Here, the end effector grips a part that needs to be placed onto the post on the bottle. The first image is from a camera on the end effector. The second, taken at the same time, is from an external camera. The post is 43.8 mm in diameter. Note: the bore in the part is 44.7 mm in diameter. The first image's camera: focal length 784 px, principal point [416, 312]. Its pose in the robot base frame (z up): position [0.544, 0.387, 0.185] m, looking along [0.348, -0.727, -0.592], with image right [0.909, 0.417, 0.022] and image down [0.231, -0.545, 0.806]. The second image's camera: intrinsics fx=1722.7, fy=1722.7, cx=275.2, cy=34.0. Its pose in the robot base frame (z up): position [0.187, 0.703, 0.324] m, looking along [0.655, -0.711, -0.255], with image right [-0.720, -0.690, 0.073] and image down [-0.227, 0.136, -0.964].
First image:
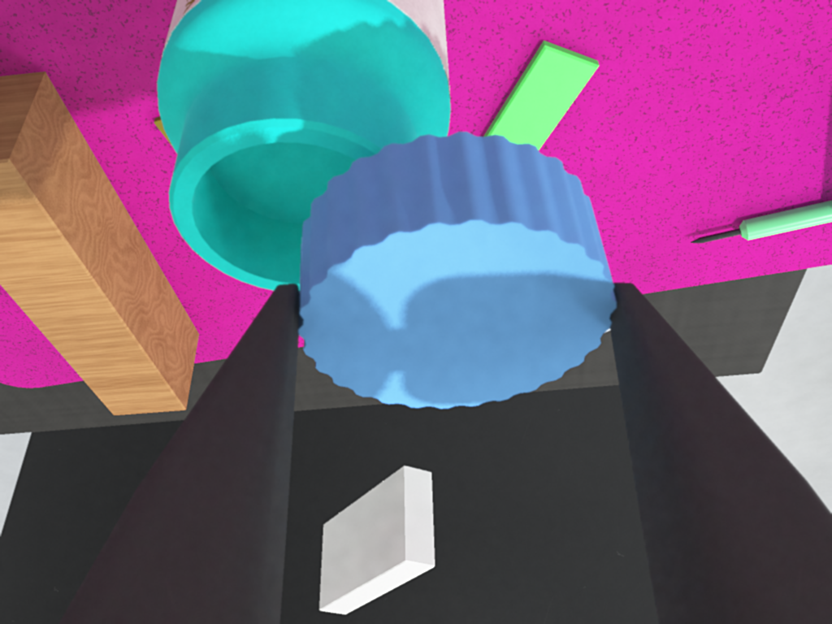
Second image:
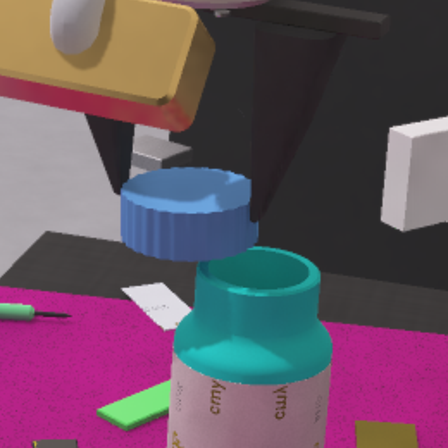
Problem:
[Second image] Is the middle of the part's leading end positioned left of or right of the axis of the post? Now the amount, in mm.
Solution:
left, 25.1 mm
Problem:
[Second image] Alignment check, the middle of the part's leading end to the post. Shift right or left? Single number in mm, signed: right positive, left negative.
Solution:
25.1
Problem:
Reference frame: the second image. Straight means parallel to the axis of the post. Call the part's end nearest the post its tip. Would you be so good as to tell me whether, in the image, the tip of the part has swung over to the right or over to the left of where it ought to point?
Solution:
It has swung 3° over to the right.
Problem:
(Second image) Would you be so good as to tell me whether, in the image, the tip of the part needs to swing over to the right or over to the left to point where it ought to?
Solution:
It needs to swing 3° over to the left.
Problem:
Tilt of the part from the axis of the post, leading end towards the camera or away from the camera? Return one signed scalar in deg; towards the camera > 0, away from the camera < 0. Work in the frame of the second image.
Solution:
0
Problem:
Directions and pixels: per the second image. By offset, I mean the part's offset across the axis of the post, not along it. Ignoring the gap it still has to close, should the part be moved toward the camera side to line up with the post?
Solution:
Yes
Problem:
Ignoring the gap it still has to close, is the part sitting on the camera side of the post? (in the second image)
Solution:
No
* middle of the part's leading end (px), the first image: [447, 245]
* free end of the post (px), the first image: [297, 220]
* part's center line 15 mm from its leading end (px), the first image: [456, 317]
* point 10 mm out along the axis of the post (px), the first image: [292, 264]
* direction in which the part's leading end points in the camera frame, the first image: [-0.07, -0.80, 0.60]
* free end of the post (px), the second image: [258, 268]
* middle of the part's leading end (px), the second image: [189, 235]
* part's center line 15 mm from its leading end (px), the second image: [190, 195]
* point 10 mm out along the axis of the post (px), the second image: [260, 242]
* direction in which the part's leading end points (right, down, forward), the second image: [-0.03, 0.97, 0.25]
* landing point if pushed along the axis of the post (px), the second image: [188, 256]
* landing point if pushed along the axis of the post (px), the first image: [445, 210]
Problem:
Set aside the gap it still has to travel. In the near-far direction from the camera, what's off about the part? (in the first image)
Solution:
It's too near the camera.
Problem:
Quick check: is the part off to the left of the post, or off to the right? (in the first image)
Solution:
It's off to the right.
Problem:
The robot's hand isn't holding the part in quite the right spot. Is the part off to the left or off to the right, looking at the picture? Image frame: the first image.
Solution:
It's off to the right.
